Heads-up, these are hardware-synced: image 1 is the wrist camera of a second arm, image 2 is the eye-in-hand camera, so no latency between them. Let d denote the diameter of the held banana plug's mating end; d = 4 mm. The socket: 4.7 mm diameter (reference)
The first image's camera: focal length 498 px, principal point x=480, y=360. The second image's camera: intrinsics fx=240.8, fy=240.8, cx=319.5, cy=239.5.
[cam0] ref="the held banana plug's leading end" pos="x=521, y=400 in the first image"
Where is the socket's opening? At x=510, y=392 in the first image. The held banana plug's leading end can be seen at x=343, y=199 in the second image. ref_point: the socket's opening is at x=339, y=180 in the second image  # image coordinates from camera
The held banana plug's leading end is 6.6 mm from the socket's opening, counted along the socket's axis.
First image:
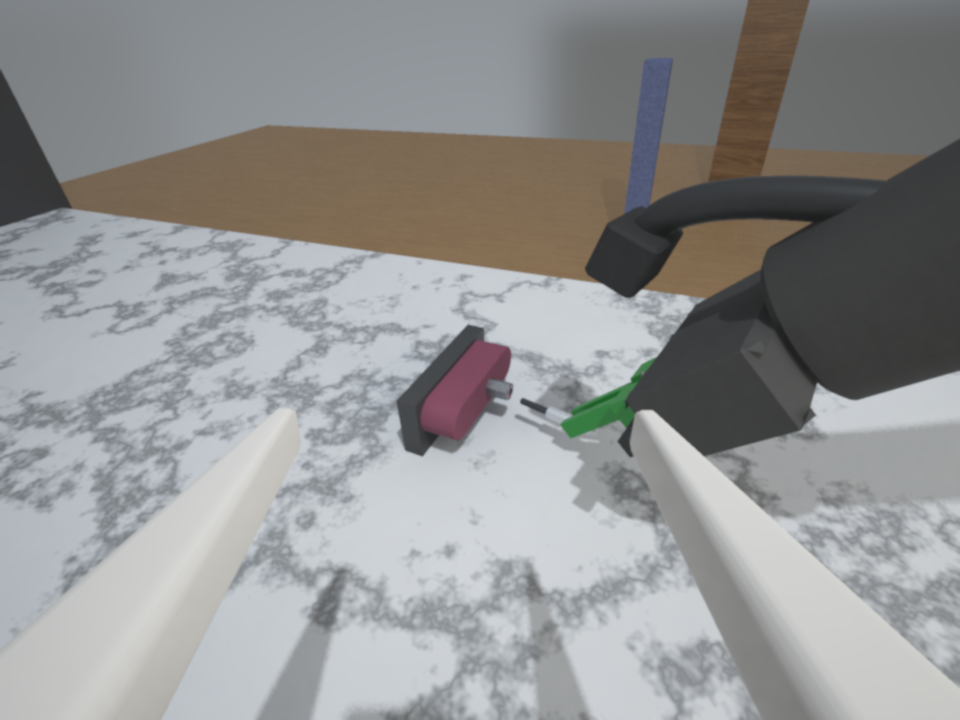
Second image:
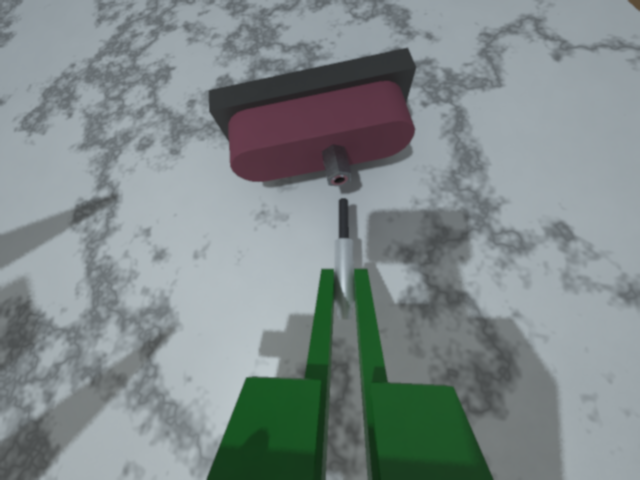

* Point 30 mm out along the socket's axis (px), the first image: x=560, y=405
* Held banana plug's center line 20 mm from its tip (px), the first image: x=551, y=413
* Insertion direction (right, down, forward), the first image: [-0.90, -0.22, 0.37]
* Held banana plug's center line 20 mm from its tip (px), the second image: x=343, y=246
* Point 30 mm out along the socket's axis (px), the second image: x=354, y=250
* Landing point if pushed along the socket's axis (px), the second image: x=340, y=185
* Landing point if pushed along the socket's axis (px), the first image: x=510, y=397

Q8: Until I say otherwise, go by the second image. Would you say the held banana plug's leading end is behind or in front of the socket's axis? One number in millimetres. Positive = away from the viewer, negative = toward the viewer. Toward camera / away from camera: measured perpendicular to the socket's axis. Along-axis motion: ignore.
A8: 4.3

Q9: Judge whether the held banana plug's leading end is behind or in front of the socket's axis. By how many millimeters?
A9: 4.3 mm behind

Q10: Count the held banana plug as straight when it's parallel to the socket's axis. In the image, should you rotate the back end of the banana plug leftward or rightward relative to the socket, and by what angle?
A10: Rightward, 10°

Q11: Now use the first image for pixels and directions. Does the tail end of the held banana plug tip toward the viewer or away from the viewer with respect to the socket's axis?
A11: Toward

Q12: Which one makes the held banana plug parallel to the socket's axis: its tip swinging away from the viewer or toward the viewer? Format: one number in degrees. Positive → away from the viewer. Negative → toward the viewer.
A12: -7
